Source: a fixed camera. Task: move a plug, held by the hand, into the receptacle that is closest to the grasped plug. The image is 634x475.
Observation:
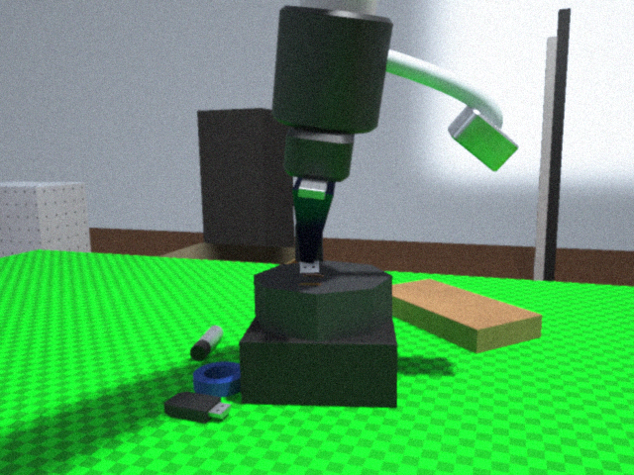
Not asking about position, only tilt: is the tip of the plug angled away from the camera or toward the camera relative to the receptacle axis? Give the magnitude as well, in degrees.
toward, 22 deg
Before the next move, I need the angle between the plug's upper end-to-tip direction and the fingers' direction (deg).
35 deg
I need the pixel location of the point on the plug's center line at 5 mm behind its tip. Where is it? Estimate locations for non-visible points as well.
(309, 266)
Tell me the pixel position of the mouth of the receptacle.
(313, 275)
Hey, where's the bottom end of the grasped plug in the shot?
(309, 273)
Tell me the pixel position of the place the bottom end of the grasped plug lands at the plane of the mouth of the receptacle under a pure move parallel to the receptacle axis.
(309, 275)
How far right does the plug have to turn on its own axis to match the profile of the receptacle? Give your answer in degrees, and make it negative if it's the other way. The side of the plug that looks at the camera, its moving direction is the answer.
0
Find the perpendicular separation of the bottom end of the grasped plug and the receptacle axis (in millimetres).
2.5 mm
